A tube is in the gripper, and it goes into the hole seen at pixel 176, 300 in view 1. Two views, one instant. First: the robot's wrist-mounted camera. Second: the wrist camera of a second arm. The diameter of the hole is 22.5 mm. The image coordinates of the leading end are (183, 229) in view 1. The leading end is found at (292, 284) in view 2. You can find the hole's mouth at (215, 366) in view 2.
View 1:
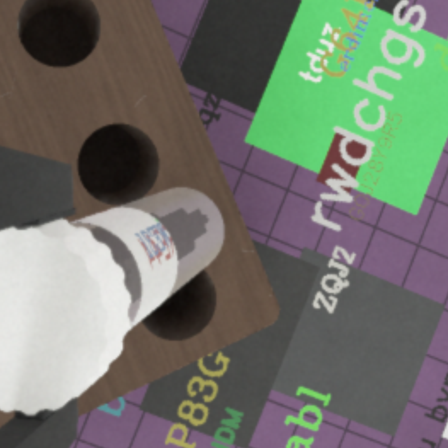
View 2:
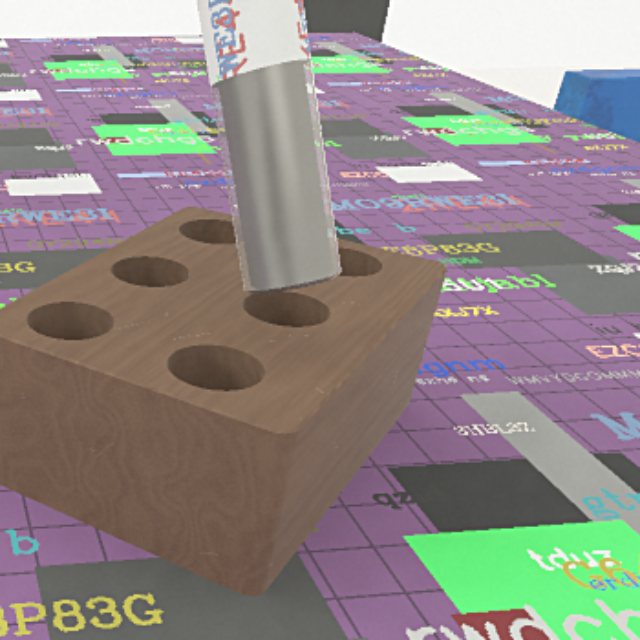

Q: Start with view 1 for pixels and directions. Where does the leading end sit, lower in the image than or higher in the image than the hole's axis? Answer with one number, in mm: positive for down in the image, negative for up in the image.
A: -21.4
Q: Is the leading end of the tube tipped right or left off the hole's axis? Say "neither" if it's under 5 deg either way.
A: Right
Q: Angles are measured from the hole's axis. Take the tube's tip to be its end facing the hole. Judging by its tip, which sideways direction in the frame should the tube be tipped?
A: Left
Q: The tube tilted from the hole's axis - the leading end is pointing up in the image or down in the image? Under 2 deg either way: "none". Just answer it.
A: none
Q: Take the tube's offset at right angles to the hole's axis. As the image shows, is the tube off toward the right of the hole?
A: No
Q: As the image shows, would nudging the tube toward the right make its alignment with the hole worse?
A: No
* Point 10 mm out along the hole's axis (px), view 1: (182, 307)
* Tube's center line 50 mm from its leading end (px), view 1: (121, 263)
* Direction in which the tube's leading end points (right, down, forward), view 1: [0.27, -0.02, 0.96]
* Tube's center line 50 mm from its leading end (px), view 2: (258, 63)
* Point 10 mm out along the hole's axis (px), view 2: (221, 328)
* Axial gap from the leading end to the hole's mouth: 15.8 mm
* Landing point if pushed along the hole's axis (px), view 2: (281, 344)
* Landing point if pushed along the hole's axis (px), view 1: (173, 222)
